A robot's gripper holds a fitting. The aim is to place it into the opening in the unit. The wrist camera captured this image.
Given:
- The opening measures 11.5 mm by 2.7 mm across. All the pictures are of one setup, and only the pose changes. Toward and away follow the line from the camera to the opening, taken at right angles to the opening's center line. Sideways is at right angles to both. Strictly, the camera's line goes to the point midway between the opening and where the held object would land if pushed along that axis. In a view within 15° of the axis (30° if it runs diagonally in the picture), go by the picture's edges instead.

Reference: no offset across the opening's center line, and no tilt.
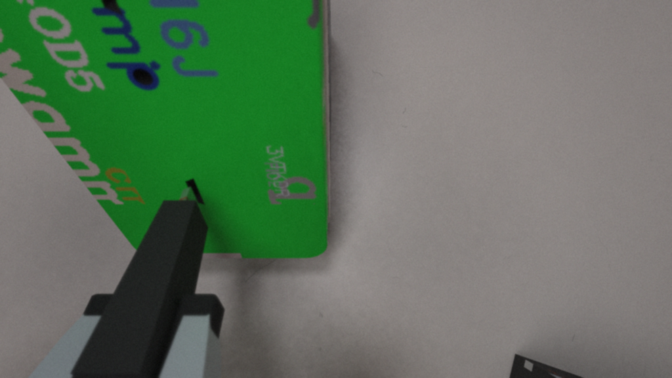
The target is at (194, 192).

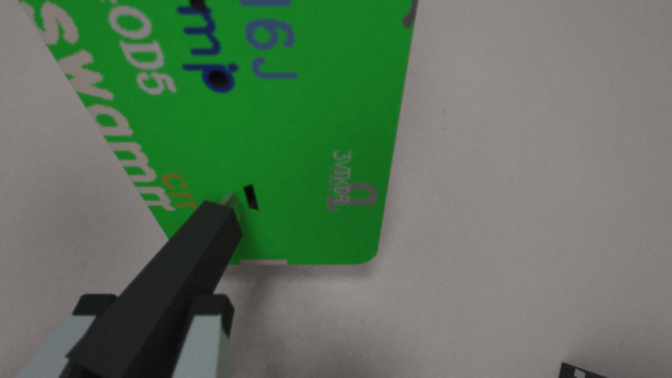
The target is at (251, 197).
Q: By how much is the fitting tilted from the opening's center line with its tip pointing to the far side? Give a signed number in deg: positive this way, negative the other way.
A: -6
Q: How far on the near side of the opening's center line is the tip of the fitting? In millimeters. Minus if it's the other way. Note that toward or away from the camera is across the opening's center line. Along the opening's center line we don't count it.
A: -2.9
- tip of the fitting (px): (234, 202)

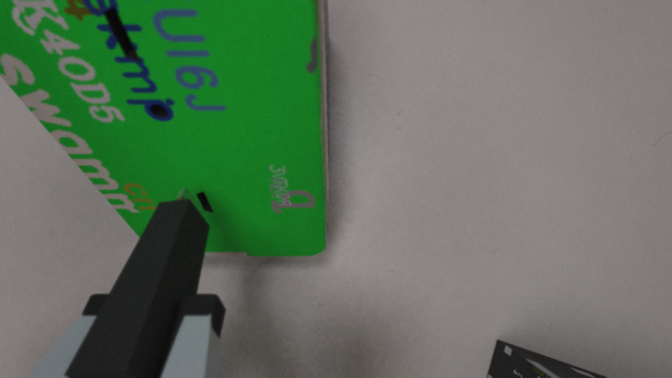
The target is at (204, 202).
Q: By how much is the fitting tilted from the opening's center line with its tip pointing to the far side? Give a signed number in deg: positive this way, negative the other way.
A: 3
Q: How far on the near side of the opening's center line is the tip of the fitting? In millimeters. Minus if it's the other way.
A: 9.4
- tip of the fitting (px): (191, 198)

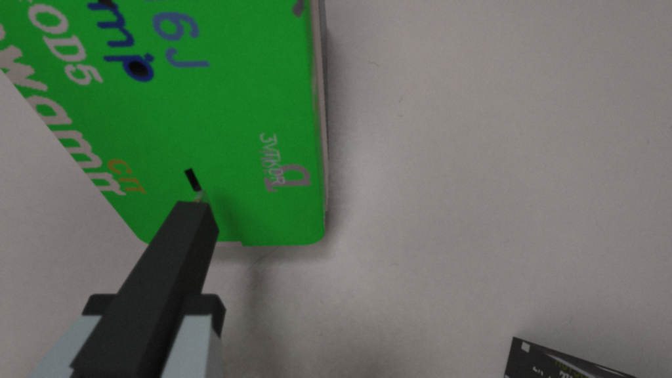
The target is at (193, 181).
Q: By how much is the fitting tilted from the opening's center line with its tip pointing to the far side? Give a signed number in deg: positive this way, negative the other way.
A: 0
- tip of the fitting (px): (206, 201)

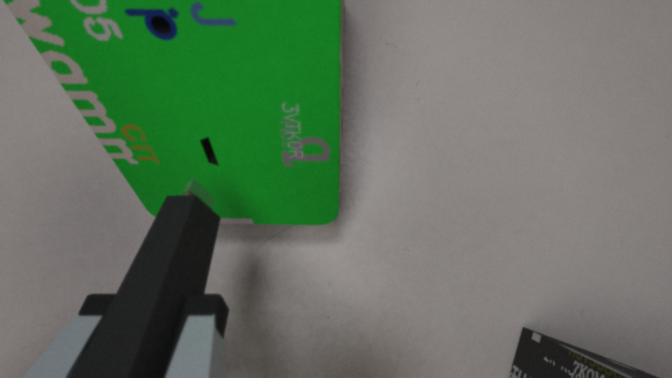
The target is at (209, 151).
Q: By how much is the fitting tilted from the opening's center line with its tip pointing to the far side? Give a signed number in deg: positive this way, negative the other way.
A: -10
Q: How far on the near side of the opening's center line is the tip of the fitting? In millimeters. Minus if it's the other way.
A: -1.1
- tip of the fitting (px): (201, 188)

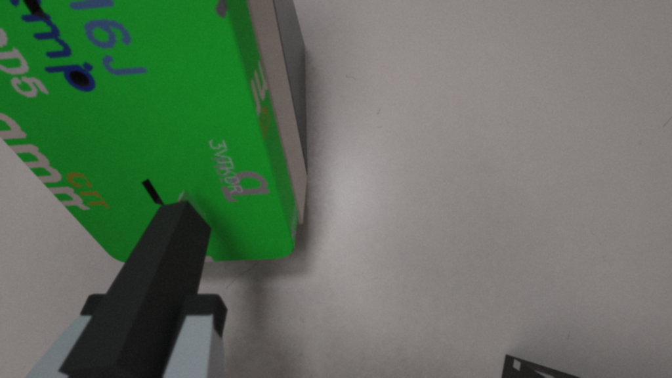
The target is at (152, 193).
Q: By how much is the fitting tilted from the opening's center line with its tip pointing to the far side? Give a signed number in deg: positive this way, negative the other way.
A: 0
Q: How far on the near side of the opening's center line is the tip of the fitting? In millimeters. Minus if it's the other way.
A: 7.9
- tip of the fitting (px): (192, 202)

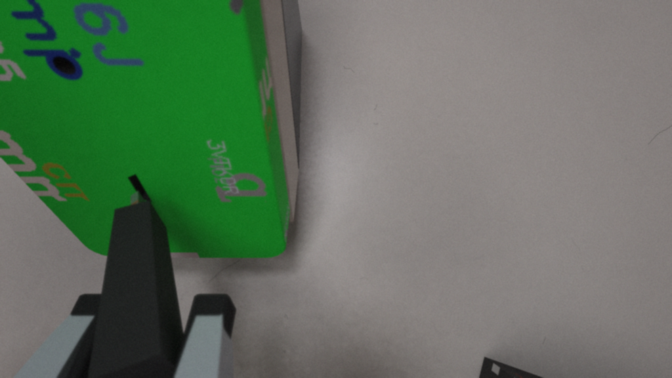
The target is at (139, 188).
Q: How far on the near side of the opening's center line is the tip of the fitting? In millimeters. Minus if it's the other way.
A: -2.9
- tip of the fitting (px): (141, 203)

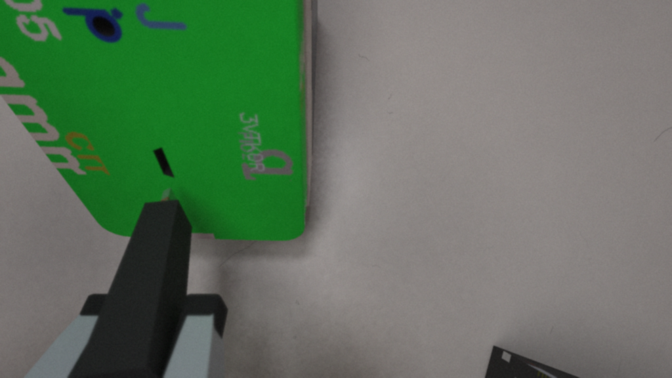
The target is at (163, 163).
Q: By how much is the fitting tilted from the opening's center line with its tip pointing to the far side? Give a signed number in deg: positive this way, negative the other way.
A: 4
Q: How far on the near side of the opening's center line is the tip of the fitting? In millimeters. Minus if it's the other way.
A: -7.9
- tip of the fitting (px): (173, 200)
